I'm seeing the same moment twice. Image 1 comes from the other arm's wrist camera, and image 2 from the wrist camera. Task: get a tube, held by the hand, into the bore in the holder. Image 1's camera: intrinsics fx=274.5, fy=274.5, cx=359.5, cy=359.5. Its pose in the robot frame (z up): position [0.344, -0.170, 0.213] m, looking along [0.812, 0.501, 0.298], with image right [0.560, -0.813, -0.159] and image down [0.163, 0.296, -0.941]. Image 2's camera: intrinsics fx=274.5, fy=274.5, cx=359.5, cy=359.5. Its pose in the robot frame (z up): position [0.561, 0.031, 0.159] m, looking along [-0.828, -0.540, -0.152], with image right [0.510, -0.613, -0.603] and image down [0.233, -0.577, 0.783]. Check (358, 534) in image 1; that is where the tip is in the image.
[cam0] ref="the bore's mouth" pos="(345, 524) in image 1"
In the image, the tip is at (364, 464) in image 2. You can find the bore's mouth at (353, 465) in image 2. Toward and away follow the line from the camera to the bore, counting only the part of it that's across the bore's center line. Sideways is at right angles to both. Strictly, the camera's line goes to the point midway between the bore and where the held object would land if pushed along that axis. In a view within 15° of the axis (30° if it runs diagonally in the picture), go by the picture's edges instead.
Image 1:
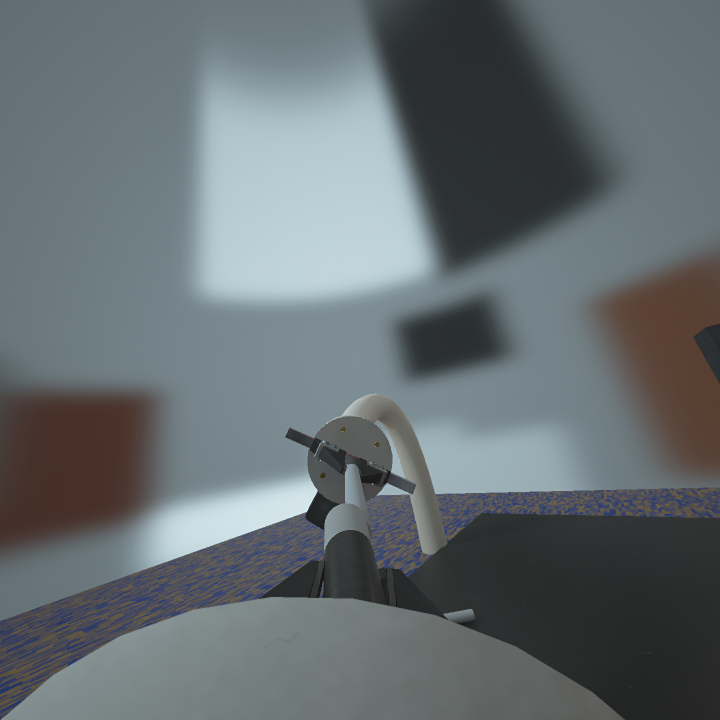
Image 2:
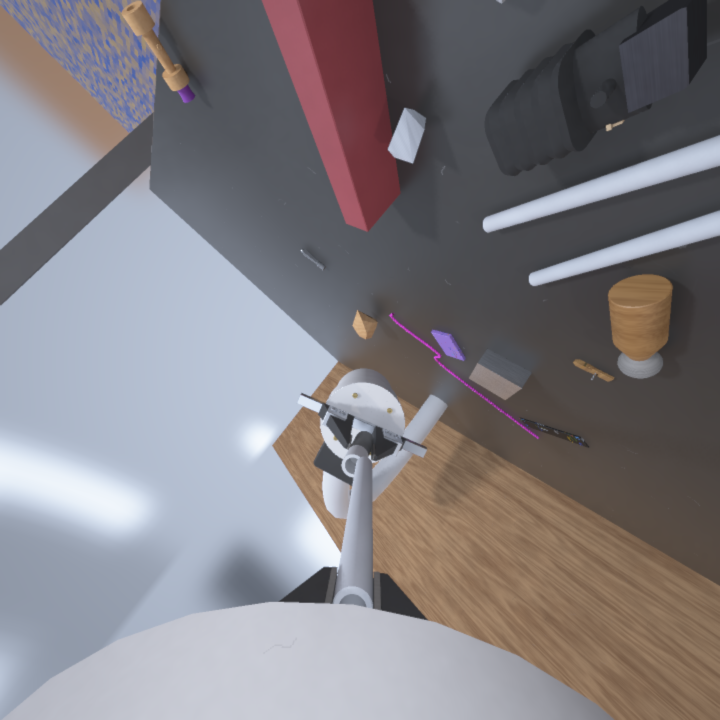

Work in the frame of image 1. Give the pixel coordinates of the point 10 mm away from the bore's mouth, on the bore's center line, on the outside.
(343, 509)

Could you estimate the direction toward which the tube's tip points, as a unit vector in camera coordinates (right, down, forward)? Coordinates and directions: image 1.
[0.06, -0.16, -0.99]

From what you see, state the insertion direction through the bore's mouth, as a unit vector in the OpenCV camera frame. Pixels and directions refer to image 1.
[0.12, -0.01, -0.99]

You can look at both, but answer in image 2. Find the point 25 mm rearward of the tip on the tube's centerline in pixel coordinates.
(362, 481)

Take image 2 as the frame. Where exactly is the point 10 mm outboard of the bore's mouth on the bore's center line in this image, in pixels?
(349, 473)

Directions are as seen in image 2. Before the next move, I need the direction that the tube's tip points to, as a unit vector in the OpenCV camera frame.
[0.04, 0.04, 1.00]

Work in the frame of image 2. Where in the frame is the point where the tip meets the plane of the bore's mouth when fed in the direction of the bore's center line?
(365, 462)

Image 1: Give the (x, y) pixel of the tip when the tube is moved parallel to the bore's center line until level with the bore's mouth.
(360, 541)

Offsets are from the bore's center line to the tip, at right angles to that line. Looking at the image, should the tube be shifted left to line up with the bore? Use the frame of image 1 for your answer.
Yes

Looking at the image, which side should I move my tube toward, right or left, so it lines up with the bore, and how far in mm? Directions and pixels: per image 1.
Left, 4 mm

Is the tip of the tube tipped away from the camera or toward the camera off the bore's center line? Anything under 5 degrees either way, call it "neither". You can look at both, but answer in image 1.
toward

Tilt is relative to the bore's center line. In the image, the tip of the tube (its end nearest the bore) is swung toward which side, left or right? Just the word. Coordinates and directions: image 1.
left

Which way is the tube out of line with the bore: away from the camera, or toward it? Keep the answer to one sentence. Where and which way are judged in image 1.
It is out of line away from the camera.

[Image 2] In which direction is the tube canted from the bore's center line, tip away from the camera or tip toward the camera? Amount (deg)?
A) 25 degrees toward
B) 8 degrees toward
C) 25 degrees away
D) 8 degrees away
D

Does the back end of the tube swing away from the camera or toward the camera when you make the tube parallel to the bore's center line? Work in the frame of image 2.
away

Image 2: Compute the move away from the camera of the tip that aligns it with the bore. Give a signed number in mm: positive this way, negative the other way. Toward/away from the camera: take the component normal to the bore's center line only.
6
